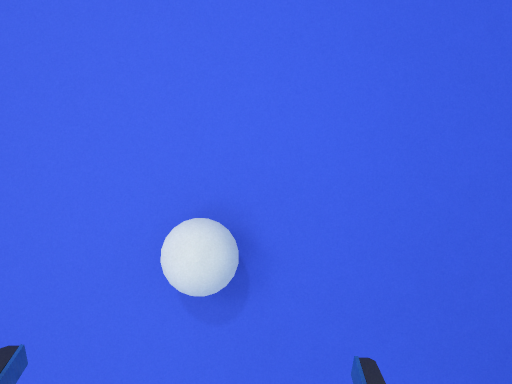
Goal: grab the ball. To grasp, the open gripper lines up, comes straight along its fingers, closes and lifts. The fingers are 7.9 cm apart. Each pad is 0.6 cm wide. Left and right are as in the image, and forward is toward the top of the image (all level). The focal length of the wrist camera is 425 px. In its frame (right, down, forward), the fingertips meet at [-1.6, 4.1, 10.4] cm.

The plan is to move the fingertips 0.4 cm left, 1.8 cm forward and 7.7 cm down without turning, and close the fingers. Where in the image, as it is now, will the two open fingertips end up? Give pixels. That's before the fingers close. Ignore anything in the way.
[108, 263] and [293, 270]

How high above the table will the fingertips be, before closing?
1.9 cm

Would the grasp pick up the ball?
Yes.

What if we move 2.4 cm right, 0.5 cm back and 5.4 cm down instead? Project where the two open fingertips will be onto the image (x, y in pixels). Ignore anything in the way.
[166, 328] and [379, 335]

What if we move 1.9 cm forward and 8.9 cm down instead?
[126, 259] and [299, 266]

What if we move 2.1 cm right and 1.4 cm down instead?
[131, 339] and [413, 349]
